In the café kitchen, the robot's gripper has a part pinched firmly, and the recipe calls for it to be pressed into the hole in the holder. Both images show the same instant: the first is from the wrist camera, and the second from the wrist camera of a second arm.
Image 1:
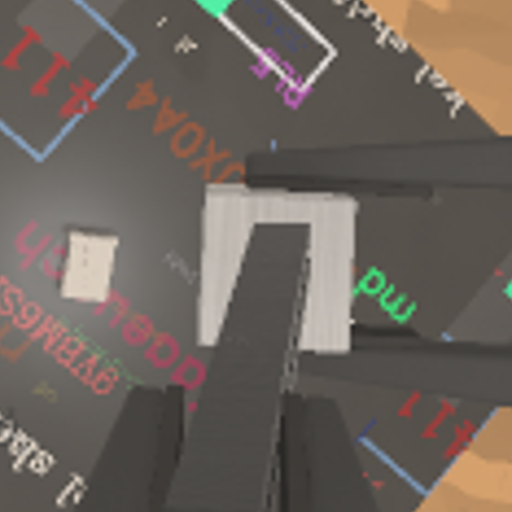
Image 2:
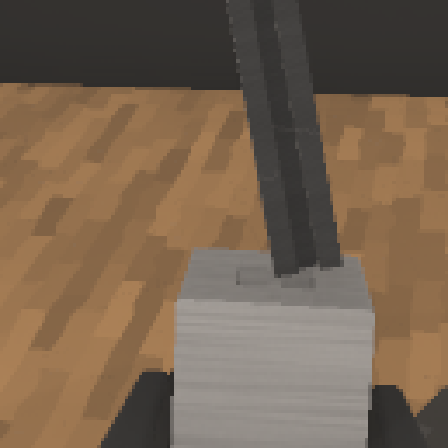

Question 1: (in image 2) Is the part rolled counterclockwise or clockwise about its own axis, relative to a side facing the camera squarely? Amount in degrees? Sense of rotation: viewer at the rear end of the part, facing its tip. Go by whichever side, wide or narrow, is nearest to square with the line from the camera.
2° counterclockwise
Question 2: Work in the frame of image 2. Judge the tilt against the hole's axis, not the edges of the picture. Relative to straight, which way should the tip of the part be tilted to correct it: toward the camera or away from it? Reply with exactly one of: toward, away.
away
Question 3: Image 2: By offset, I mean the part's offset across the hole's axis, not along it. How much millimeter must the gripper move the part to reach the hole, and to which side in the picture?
3.7 mm to the left
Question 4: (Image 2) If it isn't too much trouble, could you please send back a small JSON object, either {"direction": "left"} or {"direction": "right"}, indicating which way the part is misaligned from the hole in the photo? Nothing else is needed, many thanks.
{"direction": "right"}
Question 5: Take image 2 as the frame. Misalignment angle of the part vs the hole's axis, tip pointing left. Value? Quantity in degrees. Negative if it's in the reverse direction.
-13
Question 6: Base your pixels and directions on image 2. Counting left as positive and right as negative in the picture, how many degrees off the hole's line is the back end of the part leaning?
13°
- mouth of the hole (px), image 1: [276, 273]
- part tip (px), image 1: [282, 249]
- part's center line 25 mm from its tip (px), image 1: [267, 315]
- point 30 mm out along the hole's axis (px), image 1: [284, 307]
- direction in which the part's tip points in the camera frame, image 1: [0.15, -0.20, 0.97]
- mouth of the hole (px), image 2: [275, 275]
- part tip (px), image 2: [306, 265]
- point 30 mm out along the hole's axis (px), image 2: [287, 27]
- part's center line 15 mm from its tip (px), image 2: [285, 142]
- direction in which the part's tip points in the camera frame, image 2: [0.17, 0.98, 0.02]
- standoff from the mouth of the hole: 1.6 mm
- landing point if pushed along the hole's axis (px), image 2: [306, 279]
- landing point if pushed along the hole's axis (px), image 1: [281, 248]
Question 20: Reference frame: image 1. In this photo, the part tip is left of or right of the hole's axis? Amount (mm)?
0.7 mm right
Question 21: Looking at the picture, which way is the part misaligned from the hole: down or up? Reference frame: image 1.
Up
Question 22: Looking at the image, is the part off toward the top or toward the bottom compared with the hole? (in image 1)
It's off toward the top of the image.
